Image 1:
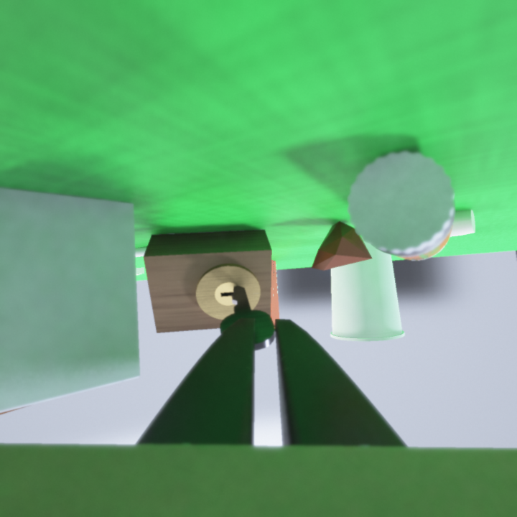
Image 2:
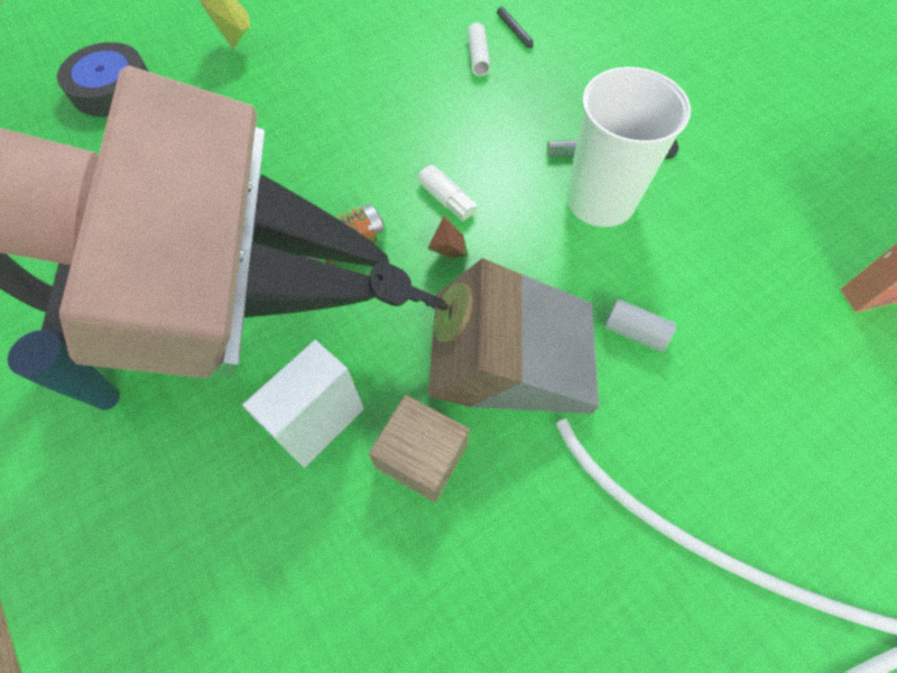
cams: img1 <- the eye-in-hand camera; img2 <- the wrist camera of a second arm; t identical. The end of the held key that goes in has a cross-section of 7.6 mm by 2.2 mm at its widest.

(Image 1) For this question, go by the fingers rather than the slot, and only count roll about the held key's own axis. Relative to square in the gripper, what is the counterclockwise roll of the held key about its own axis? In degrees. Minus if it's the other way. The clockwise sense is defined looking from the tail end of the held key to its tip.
6
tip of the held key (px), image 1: (236, 287)
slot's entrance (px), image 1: (228, 294)
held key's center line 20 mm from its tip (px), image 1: (242, 311)
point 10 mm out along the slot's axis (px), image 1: (229, 306)
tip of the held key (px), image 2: (446, 308)
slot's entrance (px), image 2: (450, 312)
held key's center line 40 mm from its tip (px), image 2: (377, 278)
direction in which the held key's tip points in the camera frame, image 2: [0.85, 0.34, 0.41]
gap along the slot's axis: 0.2 mm
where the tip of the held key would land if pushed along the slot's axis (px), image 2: (447, 308)
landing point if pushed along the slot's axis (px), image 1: (236, 287)

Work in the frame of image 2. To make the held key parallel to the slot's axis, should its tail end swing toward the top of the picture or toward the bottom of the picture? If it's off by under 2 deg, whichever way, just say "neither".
down

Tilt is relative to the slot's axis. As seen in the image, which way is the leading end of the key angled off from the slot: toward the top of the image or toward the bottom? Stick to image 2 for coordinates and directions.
bottom
